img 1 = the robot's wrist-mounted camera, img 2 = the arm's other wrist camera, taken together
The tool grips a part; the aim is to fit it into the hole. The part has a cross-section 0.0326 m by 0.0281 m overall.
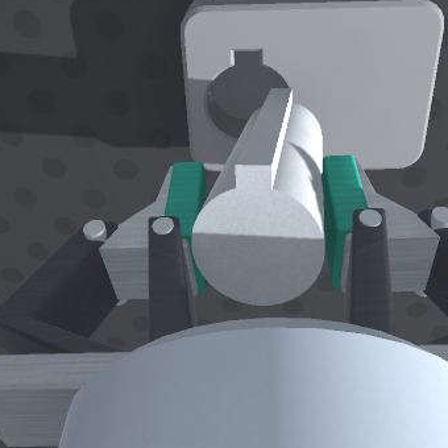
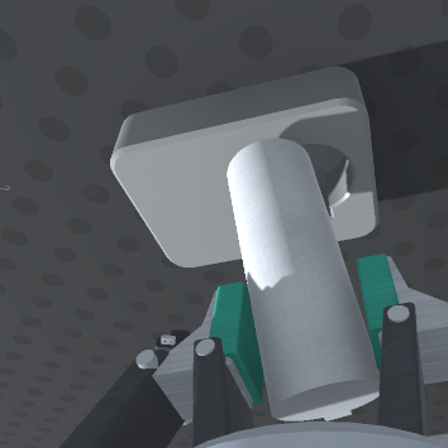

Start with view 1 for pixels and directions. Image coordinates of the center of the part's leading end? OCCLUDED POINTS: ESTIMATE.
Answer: [282, 138]
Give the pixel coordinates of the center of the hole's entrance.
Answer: [247, 104]
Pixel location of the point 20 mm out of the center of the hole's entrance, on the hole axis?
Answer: [247, 128]
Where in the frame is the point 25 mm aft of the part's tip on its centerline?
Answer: [277, 162]
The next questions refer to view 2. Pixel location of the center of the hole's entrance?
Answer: [311, 181]
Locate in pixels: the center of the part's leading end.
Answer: [269, 171]
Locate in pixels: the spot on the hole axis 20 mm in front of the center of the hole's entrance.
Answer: [315, 220]
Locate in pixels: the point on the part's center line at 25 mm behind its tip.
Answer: [284, 230]
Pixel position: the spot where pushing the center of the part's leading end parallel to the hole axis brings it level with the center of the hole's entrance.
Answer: [269, 162]
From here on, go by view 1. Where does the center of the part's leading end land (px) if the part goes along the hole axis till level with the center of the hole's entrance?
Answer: [281, 133]
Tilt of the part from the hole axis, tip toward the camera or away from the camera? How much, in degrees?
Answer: Away, 10°
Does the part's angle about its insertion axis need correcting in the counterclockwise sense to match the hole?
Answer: No.
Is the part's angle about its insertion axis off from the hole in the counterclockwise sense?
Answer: Yes.
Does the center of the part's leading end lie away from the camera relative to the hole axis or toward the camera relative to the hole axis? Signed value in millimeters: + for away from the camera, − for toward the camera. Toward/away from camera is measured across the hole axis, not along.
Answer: 12.4
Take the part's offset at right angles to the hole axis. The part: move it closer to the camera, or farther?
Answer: Closer
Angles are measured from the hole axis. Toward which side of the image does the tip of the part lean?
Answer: Right
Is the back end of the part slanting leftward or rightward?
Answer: It slants leftward.
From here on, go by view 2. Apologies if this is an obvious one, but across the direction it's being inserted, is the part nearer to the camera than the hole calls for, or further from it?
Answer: nearer
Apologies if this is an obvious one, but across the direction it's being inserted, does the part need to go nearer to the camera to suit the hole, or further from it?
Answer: further
